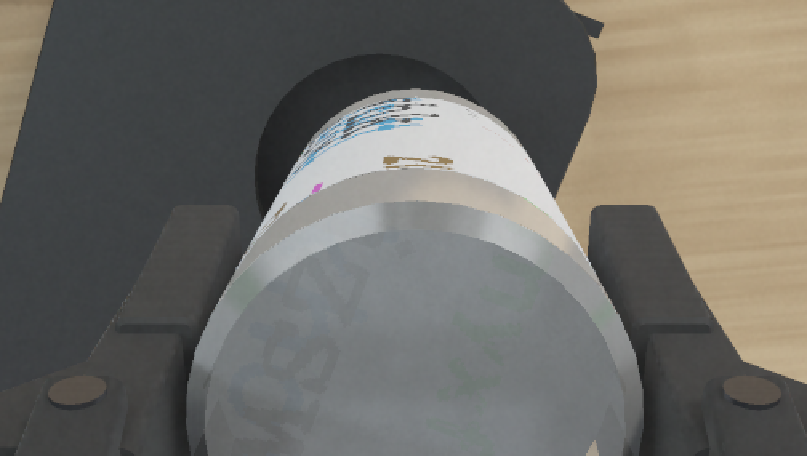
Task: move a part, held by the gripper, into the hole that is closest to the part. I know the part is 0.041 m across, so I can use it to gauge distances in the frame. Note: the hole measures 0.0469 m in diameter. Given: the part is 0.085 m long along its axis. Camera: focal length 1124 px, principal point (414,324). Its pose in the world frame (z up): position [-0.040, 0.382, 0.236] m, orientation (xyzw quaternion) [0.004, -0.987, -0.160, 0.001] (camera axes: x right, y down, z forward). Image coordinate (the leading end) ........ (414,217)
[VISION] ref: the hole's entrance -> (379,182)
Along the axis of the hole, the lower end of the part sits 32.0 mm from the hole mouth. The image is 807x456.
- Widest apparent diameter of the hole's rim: 250 px
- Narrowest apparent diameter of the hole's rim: 245 px
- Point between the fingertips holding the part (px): (414,294)
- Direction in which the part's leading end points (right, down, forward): [0.00, -0.31, 0.95]
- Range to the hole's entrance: 21.2 cm
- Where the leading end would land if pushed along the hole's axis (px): (414,178)
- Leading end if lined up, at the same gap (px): (373,220)

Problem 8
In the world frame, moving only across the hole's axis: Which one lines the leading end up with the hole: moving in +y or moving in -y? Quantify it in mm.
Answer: +y, 0.6 mm

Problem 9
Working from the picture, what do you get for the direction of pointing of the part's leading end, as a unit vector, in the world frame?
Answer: [0.00, 0.00, -1.00]

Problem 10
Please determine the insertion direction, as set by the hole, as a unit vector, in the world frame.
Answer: [0.00, 0.00, -1.00]

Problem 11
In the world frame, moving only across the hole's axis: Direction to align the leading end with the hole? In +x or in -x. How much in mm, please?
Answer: +x, 6.5 mm

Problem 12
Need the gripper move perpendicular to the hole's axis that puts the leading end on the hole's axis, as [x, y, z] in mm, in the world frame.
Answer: [6.5, 0.6, 0.0]

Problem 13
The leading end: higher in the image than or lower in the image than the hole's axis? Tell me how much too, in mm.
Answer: Higher, 0.6 mm
